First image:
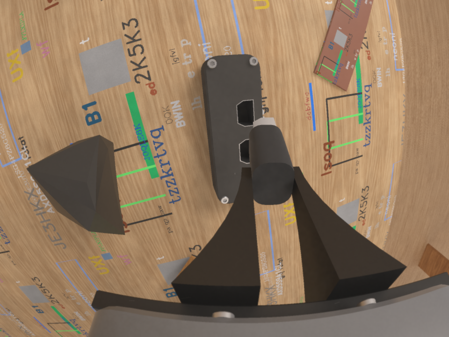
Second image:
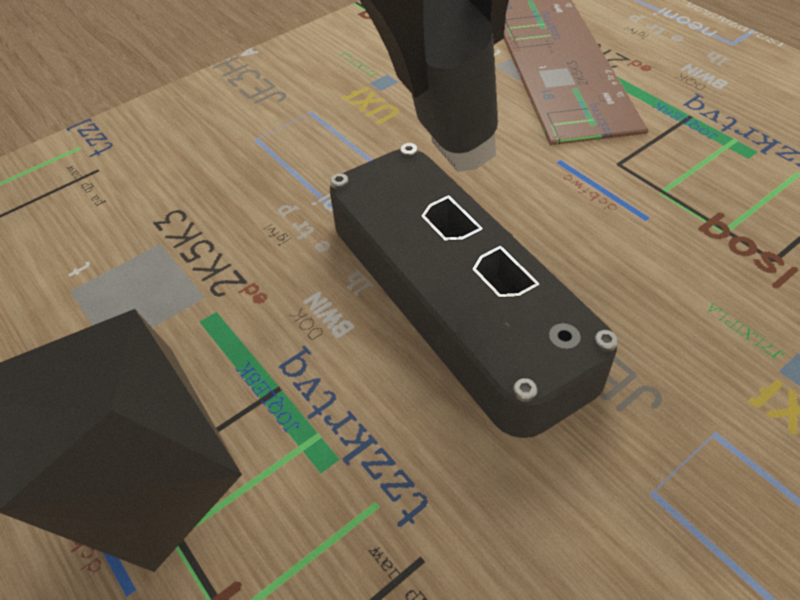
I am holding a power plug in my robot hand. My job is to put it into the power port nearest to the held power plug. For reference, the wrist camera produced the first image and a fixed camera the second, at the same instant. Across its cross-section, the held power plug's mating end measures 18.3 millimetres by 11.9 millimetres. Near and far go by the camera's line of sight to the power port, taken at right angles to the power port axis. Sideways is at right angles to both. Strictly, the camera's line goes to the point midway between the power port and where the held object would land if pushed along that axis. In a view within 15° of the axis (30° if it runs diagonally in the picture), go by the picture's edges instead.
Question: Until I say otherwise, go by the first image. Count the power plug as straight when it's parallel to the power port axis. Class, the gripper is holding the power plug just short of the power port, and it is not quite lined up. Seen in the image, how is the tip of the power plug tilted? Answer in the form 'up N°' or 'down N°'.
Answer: up 19°
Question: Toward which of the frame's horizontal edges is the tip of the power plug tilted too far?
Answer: Toward the top edge
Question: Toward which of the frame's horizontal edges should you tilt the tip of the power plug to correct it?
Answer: Toward the bottom edge
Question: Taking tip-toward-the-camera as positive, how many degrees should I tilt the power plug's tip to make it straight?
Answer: 7 degrees
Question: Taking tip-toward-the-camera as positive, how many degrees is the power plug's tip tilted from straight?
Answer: -7 degrees
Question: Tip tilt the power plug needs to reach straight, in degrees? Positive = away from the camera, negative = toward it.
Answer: -7°
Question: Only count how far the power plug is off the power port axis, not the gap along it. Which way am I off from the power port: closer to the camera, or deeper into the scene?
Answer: Deeper into the scene.
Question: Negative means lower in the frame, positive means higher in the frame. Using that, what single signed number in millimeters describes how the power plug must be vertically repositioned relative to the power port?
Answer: +4.8 mm
